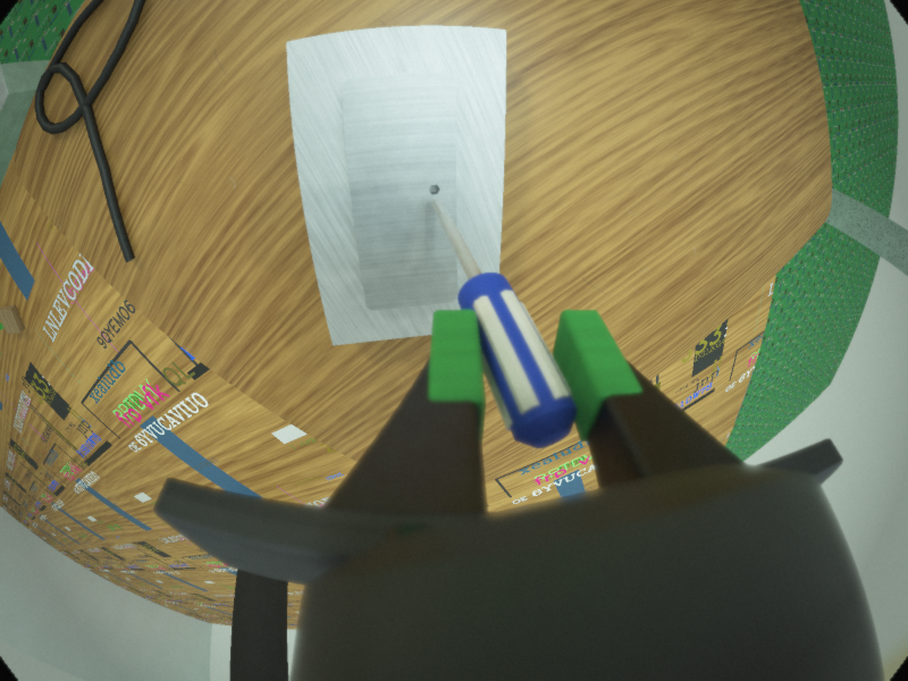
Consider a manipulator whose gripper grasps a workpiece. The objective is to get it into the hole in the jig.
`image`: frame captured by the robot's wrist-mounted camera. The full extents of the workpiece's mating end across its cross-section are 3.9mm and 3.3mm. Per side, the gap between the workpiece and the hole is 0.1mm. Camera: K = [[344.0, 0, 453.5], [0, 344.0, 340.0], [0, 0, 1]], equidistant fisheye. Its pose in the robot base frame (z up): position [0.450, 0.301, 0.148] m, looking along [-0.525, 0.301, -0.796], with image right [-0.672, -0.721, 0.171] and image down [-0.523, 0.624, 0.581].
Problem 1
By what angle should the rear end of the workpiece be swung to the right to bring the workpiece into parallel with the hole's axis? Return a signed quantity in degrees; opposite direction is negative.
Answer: -7

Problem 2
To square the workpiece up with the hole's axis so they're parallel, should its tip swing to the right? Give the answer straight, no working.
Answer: Yes

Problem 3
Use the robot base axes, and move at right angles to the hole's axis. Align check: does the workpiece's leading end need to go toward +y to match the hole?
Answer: No

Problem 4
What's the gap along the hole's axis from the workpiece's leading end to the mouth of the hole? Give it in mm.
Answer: Hard to tell when looking along the axis: about 2 to 16 mm. A look from the side would settle it.

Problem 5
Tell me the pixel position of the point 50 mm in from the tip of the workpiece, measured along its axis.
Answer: (489, 304)

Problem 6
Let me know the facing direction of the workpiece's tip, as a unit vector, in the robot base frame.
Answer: [0.28, -0.09, -0.96]

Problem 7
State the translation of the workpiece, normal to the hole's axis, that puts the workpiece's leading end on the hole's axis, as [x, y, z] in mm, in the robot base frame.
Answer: [2.1, -2.3, 0.0]

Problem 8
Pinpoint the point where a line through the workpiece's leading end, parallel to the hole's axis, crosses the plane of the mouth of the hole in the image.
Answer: (433, 197)

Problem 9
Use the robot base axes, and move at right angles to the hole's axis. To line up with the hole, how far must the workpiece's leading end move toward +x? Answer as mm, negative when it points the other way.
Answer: 2

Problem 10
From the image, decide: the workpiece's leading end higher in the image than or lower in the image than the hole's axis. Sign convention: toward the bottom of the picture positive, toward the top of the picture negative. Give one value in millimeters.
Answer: 3

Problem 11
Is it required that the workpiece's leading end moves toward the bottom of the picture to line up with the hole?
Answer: No

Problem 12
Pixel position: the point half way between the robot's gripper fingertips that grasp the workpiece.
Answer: (516, 333)

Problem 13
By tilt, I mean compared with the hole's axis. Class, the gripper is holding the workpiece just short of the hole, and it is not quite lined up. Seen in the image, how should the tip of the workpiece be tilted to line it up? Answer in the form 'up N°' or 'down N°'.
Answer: down 15°

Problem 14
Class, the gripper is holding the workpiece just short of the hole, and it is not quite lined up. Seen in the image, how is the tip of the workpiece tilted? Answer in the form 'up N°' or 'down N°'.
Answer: up 15°

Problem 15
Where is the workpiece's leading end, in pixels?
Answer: (436, 202)

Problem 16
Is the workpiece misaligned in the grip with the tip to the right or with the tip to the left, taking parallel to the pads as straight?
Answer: Left

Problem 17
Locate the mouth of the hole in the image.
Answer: (434, 189)

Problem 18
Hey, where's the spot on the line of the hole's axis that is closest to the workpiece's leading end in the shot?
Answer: (437, 194)

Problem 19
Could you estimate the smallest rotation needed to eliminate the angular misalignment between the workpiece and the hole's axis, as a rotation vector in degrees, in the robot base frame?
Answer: [5, 16, 0]

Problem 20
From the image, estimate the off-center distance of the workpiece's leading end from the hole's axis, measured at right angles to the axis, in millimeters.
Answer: 3 mm
